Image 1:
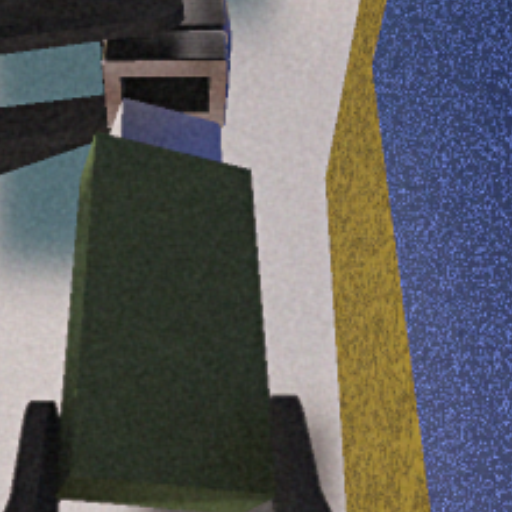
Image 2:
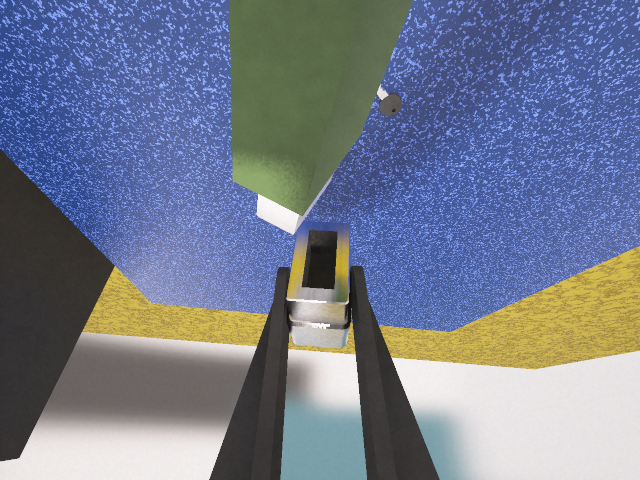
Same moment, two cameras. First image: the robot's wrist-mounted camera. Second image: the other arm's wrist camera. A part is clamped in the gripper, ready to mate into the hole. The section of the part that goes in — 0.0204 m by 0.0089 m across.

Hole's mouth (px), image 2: (320, 257)
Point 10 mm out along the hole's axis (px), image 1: (165, 117)
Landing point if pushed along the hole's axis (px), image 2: (302, 255)
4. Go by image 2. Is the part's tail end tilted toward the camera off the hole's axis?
Yes
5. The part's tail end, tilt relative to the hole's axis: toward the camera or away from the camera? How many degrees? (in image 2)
Toward, 2°
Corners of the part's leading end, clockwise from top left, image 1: (124, 97), (217, 122), (202, 150), (113, 128)
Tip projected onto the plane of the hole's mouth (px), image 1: (166, 72)
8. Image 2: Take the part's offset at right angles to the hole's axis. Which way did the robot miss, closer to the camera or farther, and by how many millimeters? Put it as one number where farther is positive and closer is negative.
+1.1 mm
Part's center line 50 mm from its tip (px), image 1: (164, 344)
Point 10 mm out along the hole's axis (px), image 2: (320, 236)
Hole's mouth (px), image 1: (165, 95)
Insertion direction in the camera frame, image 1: [0.01, -0.73, 0.68]
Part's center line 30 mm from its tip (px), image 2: (329, 60)
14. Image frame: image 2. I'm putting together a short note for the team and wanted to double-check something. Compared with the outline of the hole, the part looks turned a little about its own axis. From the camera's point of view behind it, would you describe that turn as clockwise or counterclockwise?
Clockwise
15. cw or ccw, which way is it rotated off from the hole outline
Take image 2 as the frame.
cw
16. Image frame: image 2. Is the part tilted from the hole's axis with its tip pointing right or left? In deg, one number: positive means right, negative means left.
-14
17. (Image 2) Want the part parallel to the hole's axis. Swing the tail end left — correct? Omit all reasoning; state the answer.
Yes
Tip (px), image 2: (296, 199)
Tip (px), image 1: (165, 125)
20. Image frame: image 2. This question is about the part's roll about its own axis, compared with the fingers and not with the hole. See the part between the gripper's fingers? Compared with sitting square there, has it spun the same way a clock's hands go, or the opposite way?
It has spun the same way as a clock's hands, by 19°.
